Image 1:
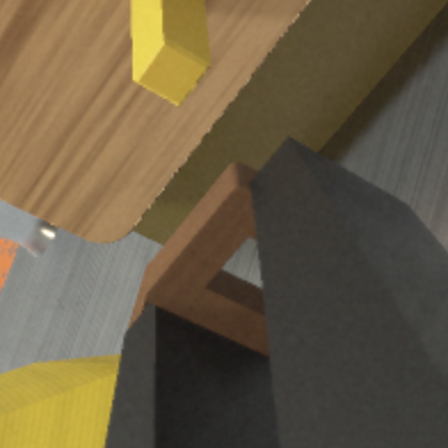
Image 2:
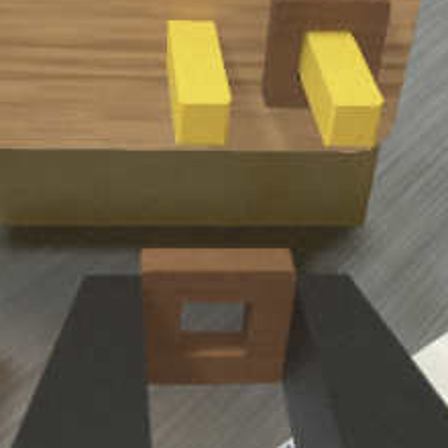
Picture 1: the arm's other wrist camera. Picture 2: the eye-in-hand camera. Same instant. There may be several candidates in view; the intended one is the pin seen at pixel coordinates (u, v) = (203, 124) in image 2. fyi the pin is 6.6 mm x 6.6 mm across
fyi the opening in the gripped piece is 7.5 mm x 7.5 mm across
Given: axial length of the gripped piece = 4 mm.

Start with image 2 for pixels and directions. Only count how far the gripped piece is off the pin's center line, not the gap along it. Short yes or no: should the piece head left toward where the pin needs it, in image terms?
No
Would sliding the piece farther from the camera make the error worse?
Yes
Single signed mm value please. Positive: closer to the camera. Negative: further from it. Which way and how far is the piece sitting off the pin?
-9.0
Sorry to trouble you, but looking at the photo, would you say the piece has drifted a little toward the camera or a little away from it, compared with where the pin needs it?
away
